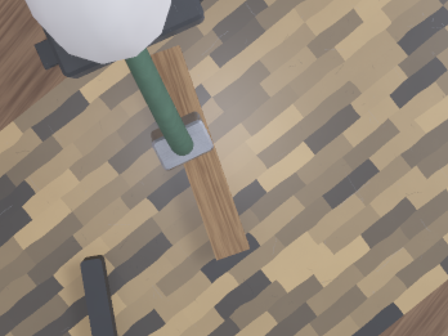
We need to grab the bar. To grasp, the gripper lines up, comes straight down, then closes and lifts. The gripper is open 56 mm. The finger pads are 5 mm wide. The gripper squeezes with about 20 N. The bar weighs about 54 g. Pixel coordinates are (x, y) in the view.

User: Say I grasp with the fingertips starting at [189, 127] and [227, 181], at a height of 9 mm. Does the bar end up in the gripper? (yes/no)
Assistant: no
